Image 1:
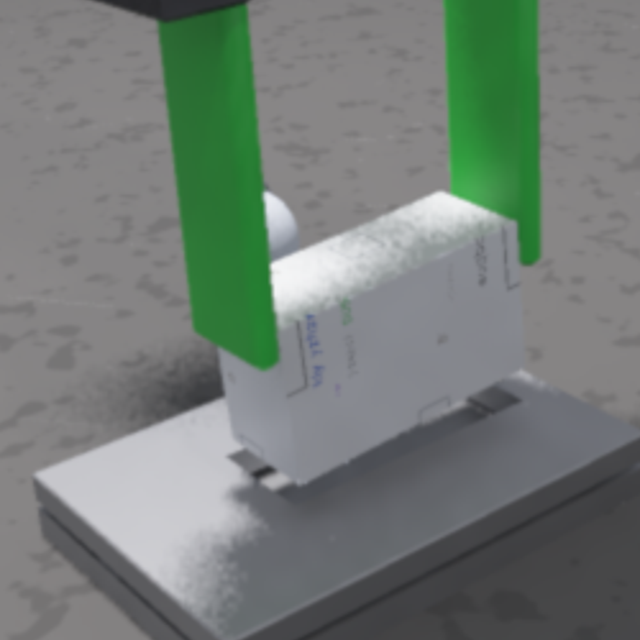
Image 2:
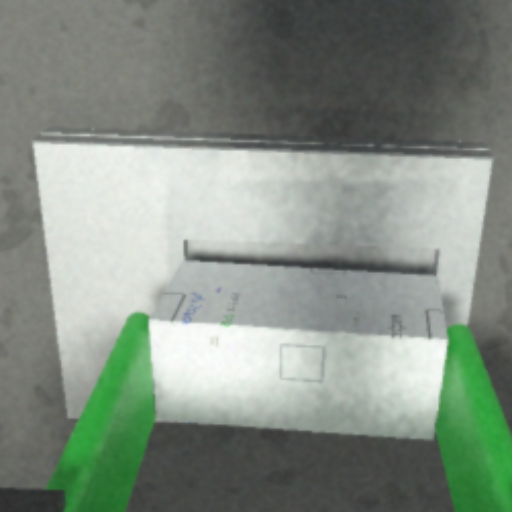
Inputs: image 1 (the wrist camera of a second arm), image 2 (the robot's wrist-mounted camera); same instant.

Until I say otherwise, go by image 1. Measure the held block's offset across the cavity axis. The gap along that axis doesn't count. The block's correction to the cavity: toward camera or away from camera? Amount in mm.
Away from camera, 2 mm.
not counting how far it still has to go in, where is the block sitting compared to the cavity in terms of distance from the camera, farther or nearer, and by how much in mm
nearer, 2 mm
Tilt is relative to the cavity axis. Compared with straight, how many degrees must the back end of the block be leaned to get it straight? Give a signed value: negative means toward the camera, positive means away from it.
+2°
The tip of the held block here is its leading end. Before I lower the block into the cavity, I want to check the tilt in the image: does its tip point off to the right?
Yes
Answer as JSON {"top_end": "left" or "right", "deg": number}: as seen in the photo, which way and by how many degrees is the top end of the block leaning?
{"top_end": "left", "deg": 3}
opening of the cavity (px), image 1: (377, 427)
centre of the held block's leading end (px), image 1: (382, 403)
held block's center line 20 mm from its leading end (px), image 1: (371, 307)
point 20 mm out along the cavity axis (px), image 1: (372, 331)
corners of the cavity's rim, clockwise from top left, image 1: (225, 456), (448, 361), (523, 400), (294, 505)
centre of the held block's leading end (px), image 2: (307, 314)
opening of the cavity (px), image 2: (309, 292)
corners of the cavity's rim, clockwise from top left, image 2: (183, 239), (440, 248), (428, 343), (187, 334)
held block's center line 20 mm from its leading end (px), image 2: (299, 356)
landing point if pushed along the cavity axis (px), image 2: (307, 302)
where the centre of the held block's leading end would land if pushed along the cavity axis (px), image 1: (383, 433)
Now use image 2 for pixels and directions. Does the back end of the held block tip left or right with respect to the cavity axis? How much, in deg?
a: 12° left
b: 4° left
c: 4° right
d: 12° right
b
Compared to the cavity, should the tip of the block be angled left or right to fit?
Left.
